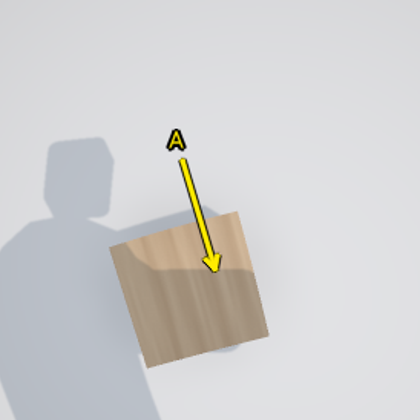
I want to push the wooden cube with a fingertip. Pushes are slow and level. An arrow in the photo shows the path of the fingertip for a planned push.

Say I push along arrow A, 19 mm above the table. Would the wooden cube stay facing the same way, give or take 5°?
No
